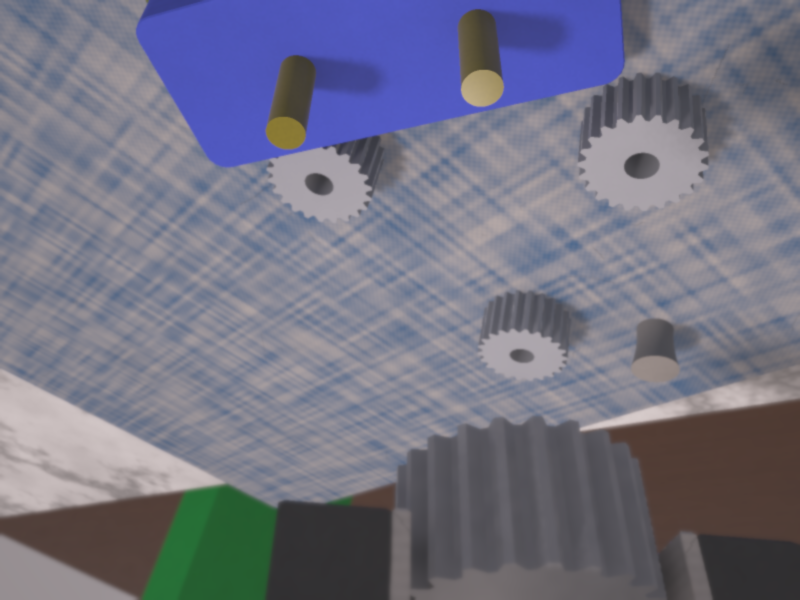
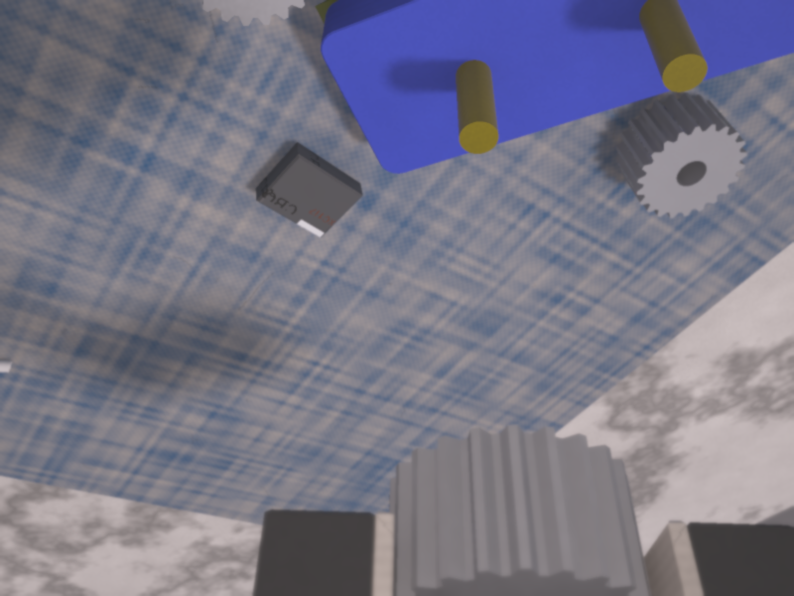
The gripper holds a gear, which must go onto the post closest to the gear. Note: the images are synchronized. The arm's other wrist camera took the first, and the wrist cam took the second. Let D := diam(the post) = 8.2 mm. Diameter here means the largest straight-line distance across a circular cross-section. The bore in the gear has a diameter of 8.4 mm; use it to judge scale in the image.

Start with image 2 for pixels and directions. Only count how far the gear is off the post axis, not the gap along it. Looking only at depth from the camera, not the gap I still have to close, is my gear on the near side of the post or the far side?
It's on the near side.
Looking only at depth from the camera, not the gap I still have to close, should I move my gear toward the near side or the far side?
Toward the far side.
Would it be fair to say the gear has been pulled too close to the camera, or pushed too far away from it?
pulled
